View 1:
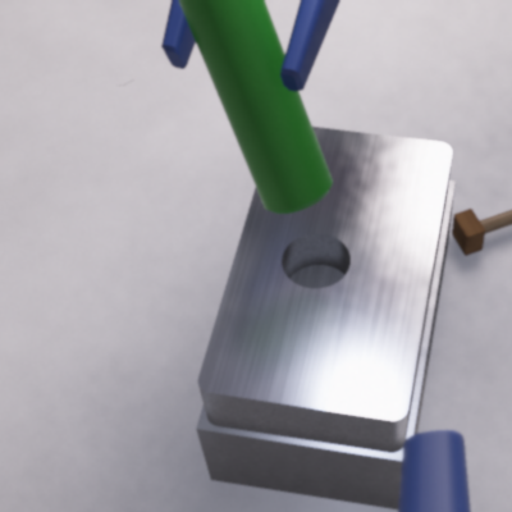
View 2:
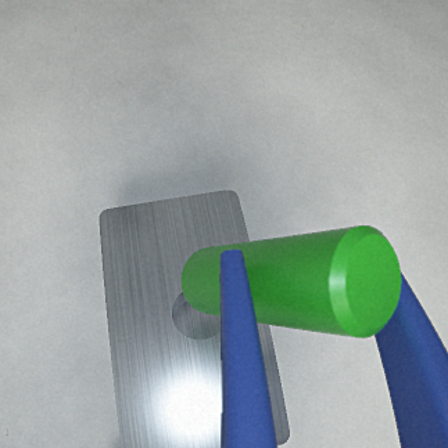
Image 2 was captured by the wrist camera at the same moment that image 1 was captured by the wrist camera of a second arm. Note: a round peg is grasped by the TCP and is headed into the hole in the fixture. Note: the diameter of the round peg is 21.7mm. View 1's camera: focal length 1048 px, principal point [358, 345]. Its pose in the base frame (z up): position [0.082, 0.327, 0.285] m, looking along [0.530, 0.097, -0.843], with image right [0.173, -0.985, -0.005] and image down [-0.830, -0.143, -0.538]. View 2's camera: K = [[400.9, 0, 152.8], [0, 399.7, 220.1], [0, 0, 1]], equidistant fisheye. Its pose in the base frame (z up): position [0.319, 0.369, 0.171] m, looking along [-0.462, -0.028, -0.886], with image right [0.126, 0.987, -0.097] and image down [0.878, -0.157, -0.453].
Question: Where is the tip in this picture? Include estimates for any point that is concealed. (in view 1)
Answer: [300, 199]

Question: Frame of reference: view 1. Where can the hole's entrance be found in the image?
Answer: [316, 260]

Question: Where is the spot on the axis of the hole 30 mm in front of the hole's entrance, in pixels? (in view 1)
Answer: [312, 199]

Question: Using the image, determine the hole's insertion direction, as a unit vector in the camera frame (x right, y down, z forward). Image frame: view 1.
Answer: [0.01, 0.54, 0.84]

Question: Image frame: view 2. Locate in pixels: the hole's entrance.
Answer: [199, 312]

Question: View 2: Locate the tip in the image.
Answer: [208, 280]

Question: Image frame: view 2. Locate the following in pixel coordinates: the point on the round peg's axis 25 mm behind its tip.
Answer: [252, 281]

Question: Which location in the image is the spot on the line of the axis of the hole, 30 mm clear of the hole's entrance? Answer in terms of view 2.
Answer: [200, 290]

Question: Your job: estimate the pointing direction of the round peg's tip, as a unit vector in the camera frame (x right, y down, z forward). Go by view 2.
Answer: [-0.35, 0.12, 0.93]

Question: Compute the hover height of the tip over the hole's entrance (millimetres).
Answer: 32.3

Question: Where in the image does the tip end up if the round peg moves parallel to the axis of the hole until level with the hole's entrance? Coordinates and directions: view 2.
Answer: [206, 305]

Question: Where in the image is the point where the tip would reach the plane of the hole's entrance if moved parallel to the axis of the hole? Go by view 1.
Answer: [305, 265]

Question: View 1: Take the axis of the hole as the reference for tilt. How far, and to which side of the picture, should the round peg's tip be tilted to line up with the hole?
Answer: 16° to the left

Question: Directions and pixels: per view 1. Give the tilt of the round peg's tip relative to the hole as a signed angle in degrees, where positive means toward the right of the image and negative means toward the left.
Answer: +16°

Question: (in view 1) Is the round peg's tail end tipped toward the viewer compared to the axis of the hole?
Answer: no

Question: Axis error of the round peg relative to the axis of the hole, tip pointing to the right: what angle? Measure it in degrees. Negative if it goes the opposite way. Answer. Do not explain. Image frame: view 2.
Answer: -26

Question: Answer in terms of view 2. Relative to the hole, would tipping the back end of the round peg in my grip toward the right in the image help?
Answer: No

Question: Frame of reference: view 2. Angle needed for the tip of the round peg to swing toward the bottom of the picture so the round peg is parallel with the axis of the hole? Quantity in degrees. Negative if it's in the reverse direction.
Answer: 18

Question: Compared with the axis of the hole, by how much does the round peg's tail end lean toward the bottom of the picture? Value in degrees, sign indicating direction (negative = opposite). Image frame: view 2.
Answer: 18
